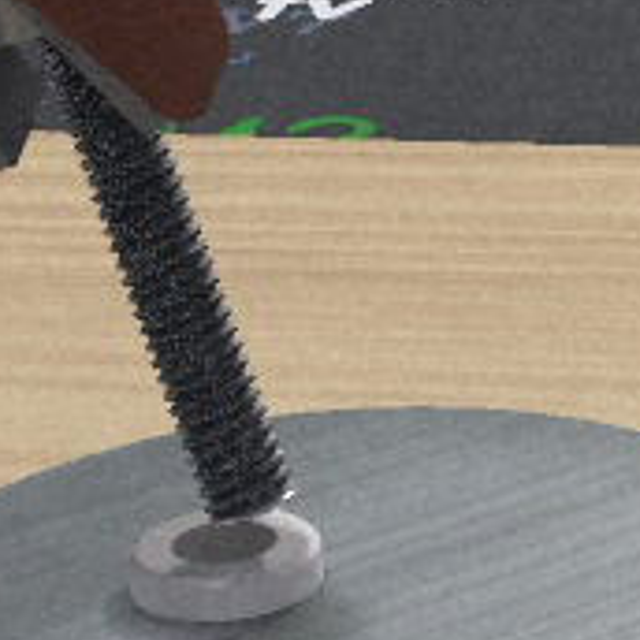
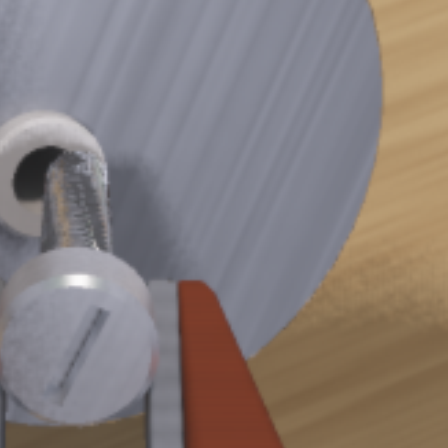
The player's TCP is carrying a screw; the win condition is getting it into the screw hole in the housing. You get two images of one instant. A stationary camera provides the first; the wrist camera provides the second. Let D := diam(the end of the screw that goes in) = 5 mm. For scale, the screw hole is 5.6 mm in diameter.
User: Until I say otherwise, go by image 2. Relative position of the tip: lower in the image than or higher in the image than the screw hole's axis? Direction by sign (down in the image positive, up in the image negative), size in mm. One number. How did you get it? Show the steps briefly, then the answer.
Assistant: Tip at (76, 180), screw hole at (47, 180)
Gap along the axis ≈ 1.9 mm
Pushed straight in, it lands at (69, 173)
Its miss has a component of 5.5 px up in the image
Scale that way ≈ 12.25 px/mm
Offset = 5.5 / 12.25 = 0.4 mm
Final answer: -0.4
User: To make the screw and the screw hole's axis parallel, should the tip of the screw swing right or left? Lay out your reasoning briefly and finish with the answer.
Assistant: Tip at (76, 180)
30 mm back along its center line: (75, 339)
If it were straight, that would be at (233, 326)
The difference has a component of 150.4 px left
At about 16.23 px/mm, that's 150.4 / 16.23 = 9.3 mm
Its back end leans asin(9.3 / 30) = 18° that way, so its tip points right
Final answer: Left
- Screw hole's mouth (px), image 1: (224, 541)
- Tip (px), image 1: (254, 509)
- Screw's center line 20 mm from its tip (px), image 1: (124, 151)
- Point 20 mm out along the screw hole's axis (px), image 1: (192, 180)
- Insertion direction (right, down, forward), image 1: [0.03, 0.95, 0.30]
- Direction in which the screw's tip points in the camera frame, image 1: [0.31, 0.94, 0.16]
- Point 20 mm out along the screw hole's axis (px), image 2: (135, 267)
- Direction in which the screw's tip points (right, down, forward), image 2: [0.01, -0.38, 0.93]
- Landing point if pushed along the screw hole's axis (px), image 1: (257, 543)
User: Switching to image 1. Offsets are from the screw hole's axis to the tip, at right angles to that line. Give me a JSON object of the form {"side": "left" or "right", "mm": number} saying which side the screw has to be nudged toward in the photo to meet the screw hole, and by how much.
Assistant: {"side": "left", "mm": 1.7}
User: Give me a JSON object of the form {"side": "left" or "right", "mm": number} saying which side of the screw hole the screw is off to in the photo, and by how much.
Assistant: {"side": "right", "mm": 1.7}
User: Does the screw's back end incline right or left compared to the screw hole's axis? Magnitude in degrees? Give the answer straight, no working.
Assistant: Left, 15 degrees
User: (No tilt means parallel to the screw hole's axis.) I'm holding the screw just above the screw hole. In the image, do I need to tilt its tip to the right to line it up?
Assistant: No
